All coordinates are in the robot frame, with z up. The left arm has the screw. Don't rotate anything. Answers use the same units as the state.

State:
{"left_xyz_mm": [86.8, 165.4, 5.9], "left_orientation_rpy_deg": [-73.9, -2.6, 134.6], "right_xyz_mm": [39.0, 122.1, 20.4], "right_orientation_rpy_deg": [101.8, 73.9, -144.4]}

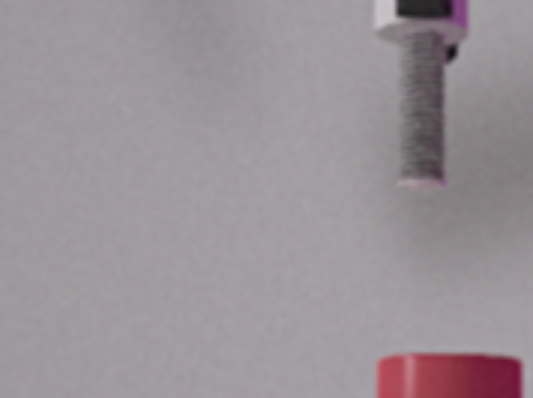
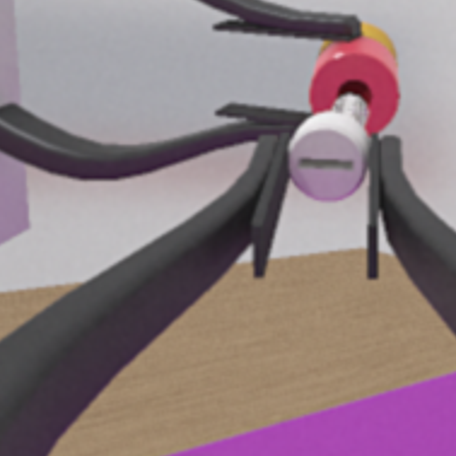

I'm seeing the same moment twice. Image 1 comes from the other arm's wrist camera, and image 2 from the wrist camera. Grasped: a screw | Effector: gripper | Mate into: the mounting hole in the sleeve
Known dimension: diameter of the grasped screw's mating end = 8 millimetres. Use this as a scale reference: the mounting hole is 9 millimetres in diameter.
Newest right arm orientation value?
[101.8, 73.9, -144.4]
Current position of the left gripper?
[86.8, 165.4, 5.9]
